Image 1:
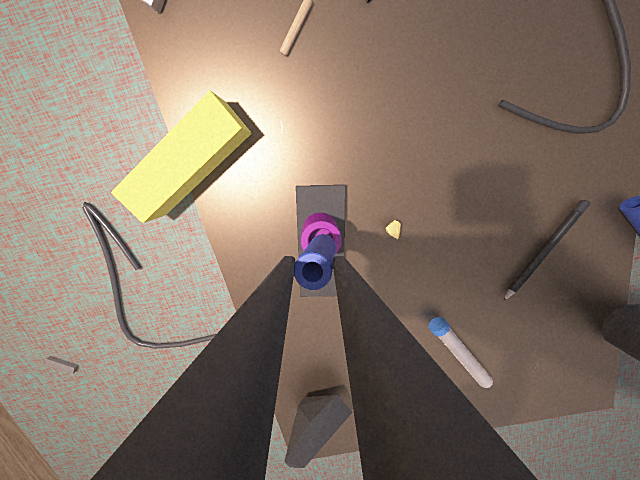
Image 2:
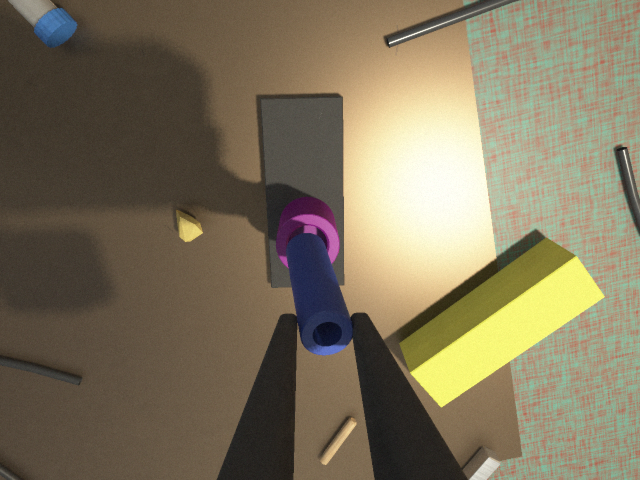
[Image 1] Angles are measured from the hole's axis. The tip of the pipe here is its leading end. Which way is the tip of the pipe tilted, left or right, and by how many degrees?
Right, 6 degrees
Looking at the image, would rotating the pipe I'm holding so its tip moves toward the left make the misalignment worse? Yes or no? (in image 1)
No
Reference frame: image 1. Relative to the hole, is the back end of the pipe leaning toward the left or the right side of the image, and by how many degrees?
Toward the left side, 6 degrees
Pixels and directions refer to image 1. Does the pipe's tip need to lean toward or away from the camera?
It needs to lean toward the camera.
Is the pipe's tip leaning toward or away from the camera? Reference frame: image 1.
It's leaning away from the camera.
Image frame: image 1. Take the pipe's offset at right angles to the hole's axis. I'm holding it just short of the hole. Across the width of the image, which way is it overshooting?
To the right.
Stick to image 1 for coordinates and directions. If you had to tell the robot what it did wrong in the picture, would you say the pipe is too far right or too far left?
I'd say it's too far right.
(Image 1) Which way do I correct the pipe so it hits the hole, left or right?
left
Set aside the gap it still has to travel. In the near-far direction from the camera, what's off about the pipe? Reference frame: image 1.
It's too far from the camera.
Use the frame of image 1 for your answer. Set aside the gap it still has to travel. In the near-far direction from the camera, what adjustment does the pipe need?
Move it nearer the camera.
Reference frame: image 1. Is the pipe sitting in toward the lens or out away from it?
out
